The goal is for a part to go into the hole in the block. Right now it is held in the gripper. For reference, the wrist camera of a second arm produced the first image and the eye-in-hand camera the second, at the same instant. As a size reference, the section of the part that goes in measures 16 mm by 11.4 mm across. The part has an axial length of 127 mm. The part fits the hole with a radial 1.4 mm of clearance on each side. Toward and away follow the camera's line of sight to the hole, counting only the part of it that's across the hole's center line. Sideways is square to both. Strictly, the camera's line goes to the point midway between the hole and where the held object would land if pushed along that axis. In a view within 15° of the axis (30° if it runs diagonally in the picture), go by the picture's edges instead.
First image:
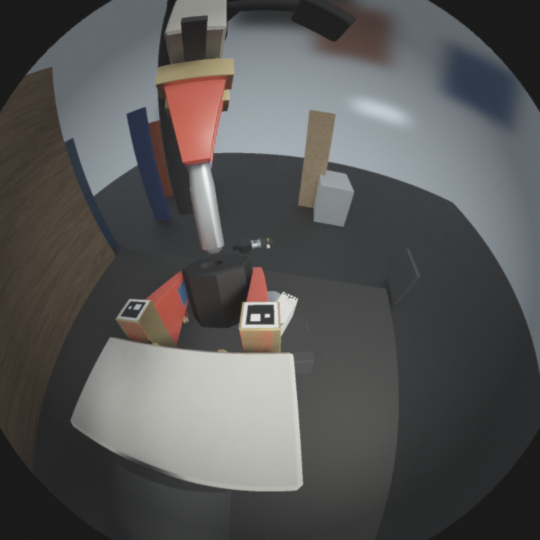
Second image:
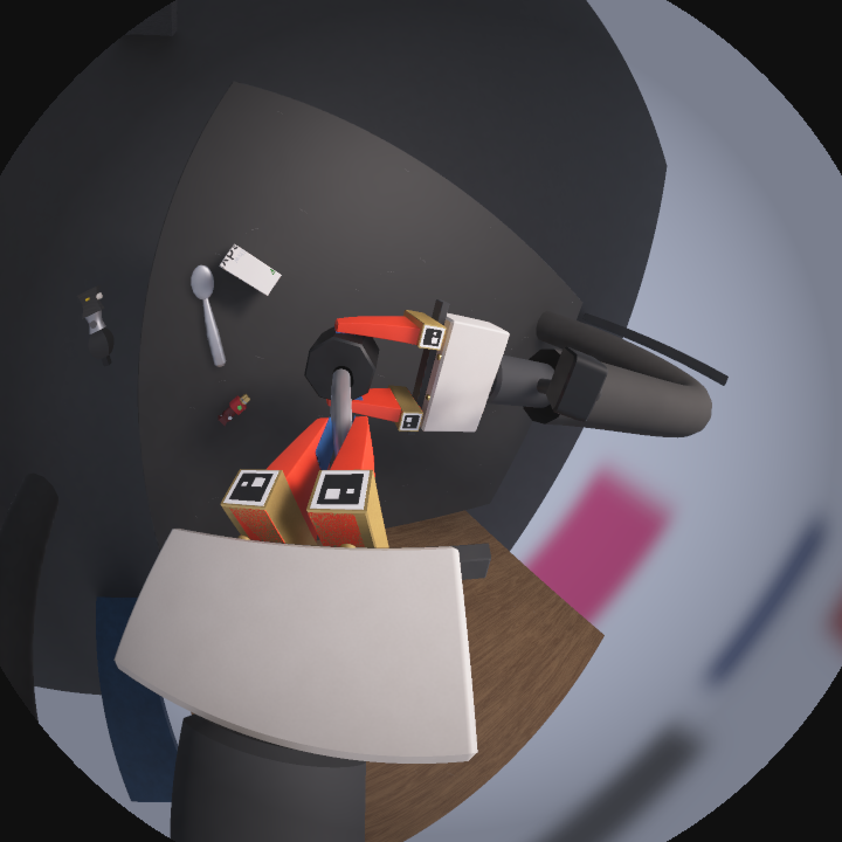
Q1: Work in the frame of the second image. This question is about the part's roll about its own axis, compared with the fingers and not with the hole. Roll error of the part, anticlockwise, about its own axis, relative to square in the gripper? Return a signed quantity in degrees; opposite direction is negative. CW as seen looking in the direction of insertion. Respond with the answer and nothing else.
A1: -8

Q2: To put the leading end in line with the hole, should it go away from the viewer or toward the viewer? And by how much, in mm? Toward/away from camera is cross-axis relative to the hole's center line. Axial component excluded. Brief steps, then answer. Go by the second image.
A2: The second image: leading end at (341,377), hole at (343,378)
The first image: leading end at (213,251), hole at (209,264)
Let g be the gap along the axis, d the offset away from the second image's camera, and s the offset to the right in the second image
s ≈ -1.3 mm
In the second image it looks -0.1 mm out along the axis: 0.47 g + 0.88 d + 0.01 s = -0.1
In the first image it looks 8.1 mm out along the axis: 0.97 g + 0.13 d - 0.2 s = 8.1
Solving: g = 8.7 mm, d = -4.8 mm
Answer: away, 4.8 mm

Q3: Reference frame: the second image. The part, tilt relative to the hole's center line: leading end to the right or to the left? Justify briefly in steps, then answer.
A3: Leading end at (341,377)
50 mm back along its center line: (341,421)
If it were straight, that would be at (325,420)
The difference has a component of 15.1 px to the right
At about 1.92 px/mm, that's 15.1 / 1.92 = 7.9 mm
Its rear end leans asin(7.9 / 50) = 9° that way, so its leading end points to the left
Answer: left

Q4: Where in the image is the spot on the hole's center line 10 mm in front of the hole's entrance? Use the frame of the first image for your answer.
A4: (206,250)

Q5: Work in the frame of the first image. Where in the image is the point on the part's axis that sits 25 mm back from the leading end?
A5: (206,216)

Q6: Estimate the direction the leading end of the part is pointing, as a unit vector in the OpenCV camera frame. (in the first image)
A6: [0.09, 0.88, 0.46]

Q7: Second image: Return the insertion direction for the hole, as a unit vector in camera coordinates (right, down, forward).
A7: [-0.06, -0.56, 0.83]

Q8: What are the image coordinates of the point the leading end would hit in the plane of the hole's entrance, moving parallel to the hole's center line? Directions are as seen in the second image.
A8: (343,371)

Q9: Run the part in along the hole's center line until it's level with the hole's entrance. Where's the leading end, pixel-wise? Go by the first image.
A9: (216,263)

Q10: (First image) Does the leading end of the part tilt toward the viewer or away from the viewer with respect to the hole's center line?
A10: away

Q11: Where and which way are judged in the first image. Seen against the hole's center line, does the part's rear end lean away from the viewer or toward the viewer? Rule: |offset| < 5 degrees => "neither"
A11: toward
